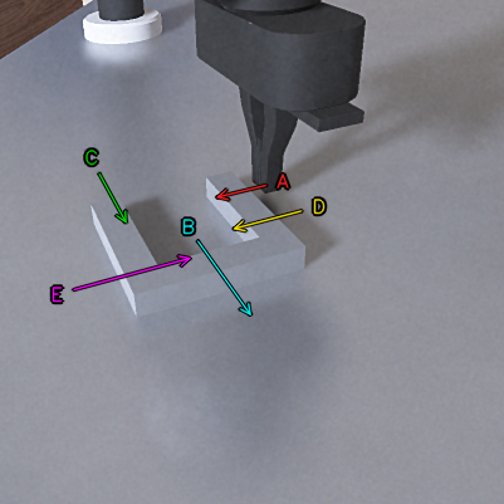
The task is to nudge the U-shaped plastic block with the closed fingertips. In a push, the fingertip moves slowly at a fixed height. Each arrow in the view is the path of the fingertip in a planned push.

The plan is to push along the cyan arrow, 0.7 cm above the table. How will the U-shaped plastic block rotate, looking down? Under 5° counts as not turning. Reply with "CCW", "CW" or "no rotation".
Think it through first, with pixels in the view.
The push goes from [197, 241] to [250, 314].
In the view, it goes mostly down.
The center of mass is at [196, 242].
The push's line passes through the center of mass.
Pushing down, through the center of mass, slides it with almost no turn.
Answer: no rotation
